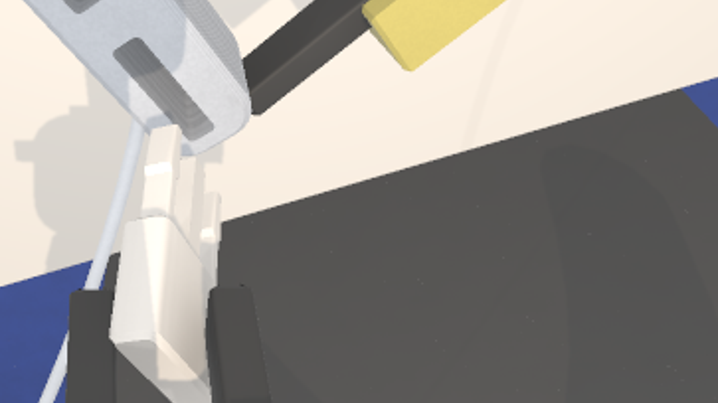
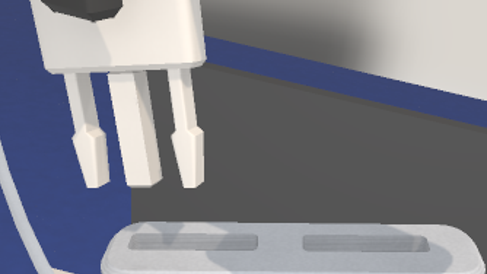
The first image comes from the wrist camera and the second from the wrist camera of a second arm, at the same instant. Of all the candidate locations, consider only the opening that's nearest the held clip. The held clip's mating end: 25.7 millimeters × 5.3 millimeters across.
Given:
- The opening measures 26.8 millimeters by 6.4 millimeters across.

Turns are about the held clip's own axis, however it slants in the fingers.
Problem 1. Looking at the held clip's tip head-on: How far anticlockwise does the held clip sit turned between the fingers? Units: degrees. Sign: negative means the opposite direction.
-26
